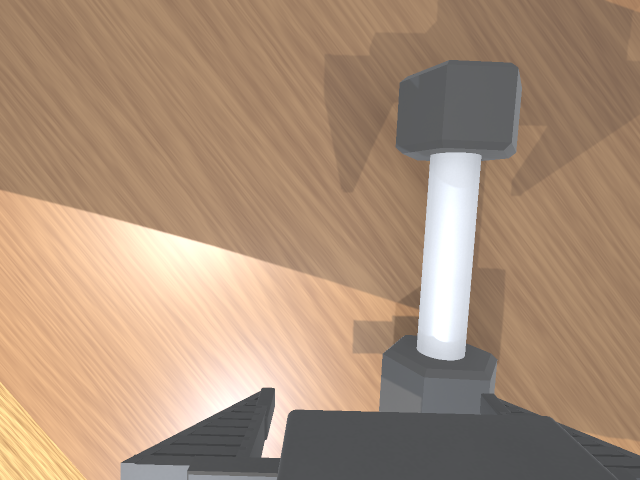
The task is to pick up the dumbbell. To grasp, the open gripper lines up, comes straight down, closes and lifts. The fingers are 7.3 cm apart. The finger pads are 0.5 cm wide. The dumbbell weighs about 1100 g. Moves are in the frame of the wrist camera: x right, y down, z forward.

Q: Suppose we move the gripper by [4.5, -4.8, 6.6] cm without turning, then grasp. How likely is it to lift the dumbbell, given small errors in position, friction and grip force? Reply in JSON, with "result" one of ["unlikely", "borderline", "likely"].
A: {"result": "likely"}
